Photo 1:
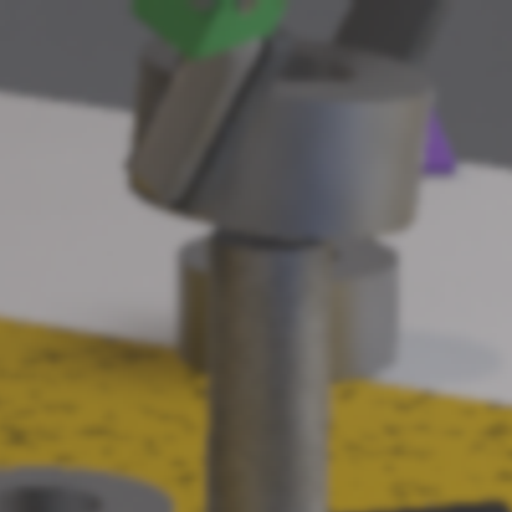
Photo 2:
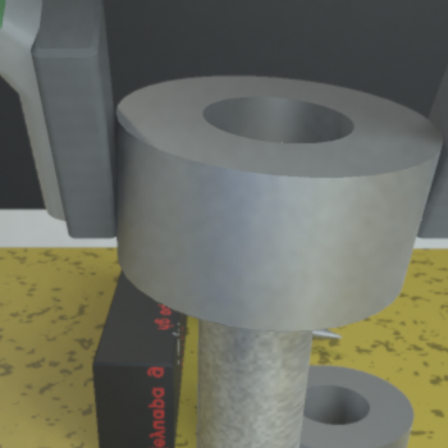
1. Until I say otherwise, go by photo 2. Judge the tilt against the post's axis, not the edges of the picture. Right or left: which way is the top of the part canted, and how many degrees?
Right, 4 degrees
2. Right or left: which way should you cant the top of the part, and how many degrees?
Left, 4 degrees
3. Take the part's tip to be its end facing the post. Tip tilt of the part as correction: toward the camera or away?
As correction, the tip should be tilted 4° toward the camera.
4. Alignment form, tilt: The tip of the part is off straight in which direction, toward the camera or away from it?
The tip is off straight by 4° away from the camera.
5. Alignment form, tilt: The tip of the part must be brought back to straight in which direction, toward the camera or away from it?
The tip must be brought back 4° toward the camera.
